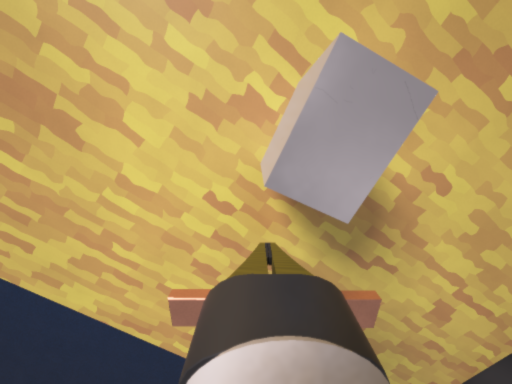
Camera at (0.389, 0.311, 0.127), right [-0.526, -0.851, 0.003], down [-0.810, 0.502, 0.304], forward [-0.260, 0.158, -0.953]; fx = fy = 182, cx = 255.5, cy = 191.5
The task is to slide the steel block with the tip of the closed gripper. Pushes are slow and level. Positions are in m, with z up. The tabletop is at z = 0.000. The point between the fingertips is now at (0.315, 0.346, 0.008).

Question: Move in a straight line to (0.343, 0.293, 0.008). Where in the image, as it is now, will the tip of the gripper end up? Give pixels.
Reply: (313, 180)

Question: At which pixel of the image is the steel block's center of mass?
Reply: (318, 139)

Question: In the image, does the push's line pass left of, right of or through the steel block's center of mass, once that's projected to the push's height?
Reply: Right of it

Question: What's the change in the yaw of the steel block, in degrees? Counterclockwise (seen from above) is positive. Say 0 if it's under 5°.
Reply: 24

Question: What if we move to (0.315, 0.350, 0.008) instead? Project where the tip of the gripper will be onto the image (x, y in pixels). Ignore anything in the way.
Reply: (262, 248)

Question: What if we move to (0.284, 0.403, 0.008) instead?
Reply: (227, 303)

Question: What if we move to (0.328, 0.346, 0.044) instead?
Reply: (259, 268)

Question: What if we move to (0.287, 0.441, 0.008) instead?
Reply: (190, 319)

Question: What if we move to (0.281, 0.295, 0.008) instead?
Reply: (347, 249)
